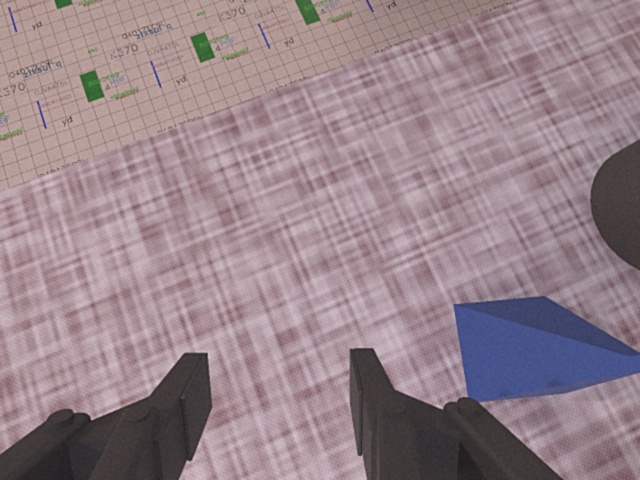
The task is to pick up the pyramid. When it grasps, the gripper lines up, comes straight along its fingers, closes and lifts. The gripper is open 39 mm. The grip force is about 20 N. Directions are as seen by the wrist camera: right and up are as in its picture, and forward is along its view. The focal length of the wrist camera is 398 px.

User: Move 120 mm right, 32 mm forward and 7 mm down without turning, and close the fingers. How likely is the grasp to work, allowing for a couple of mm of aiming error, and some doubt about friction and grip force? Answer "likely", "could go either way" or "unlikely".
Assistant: likely
